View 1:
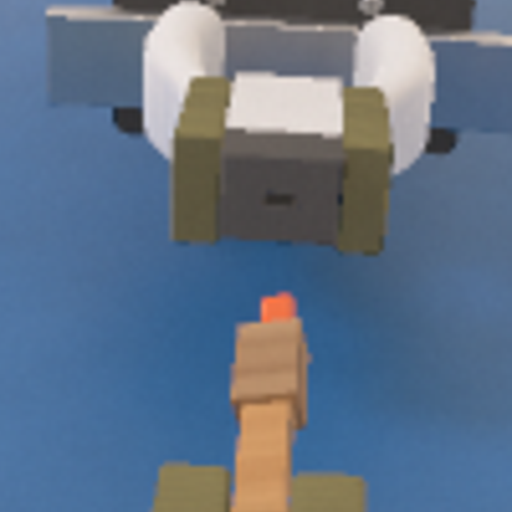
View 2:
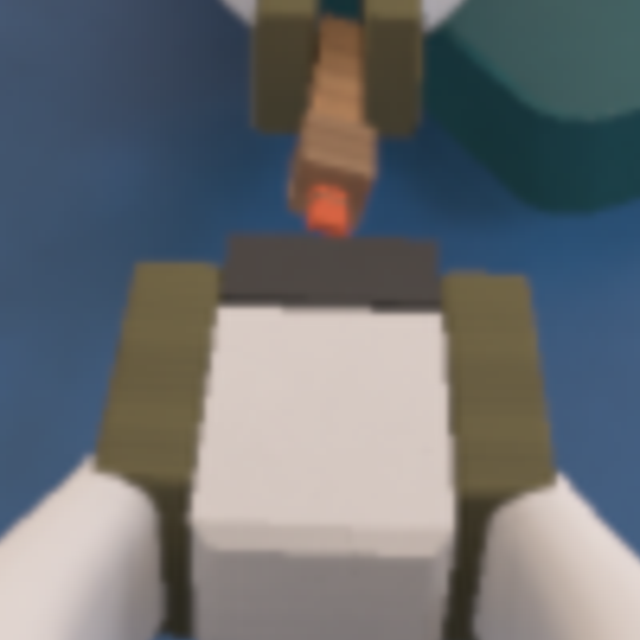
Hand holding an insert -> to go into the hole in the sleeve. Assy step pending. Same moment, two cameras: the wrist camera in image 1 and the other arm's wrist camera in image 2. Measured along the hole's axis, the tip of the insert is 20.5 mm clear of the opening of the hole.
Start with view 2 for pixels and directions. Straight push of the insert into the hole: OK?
No. Swing the insert's rear end 9° towards the camera, pivoting on its tip. Roll it 14° clockwise, as seen from its rear end. Move the insert 0.6 mm right and 6.4 mm towards the camera. Then guide it straight in.
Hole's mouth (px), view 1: (279, 200)
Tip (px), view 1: (276, 299)
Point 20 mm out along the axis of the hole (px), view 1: (275, 260)
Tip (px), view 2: (328, 229)
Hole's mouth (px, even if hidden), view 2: (330, 297)
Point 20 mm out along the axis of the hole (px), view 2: (335, 185)
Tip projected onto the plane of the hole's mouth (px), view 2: (323, 346)
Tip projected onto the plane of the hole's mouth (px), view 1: (281, 235)
